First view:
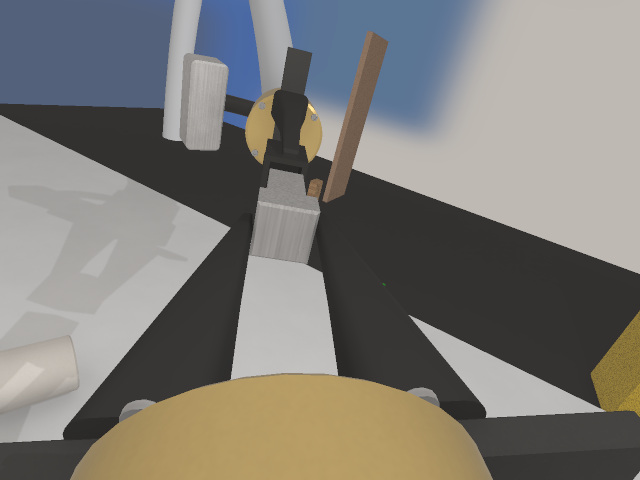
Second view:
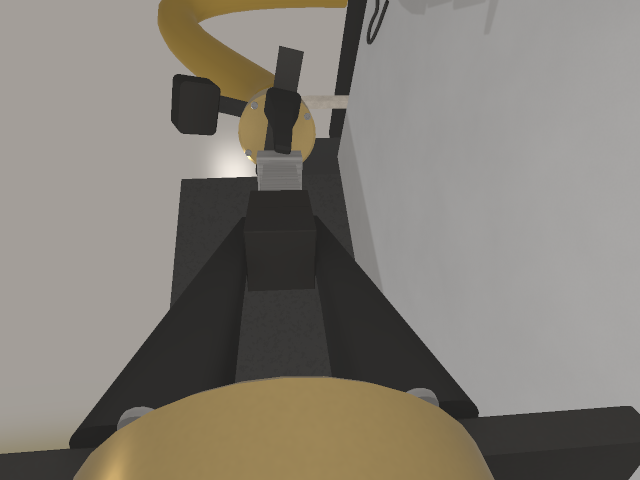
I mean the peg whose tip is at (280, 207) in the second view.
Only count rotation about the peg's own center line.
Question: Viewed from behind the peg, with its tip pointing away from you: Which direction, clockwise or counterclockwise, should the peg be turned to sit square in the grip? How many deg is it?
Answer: 11 degrees counterclockwise

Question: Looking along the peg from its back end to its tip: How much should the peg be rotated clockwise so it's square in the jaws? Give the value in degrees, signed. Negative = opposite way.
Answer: -11

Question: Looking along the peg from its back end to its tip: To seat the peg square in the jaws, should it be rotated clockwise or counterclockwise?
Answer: counterclockwise
